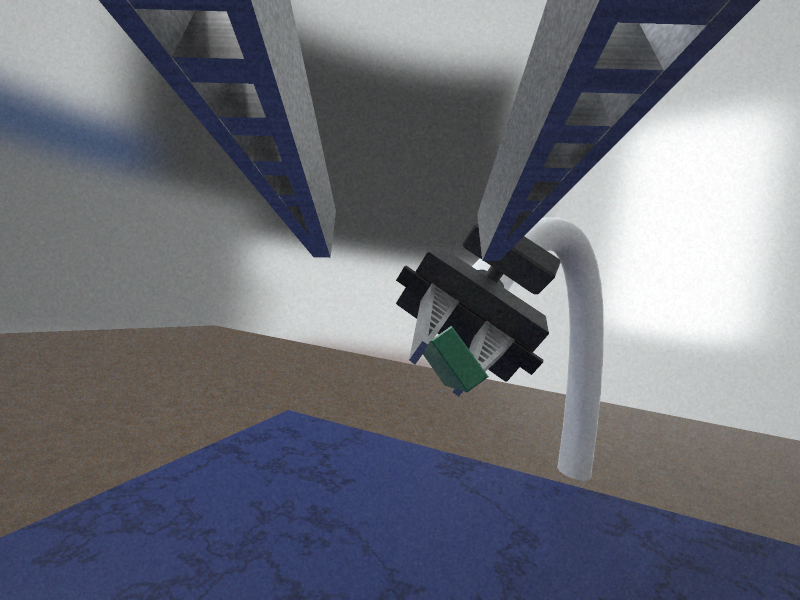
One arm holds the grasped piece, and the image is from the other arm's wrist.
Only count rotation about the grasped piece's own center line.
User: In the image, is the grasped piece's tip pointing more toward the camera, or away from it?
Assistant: Toward
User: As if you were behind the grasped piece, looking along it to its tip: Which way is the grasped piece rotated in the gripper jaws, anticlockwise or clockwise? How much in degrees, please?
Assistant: 19° anticlockwise
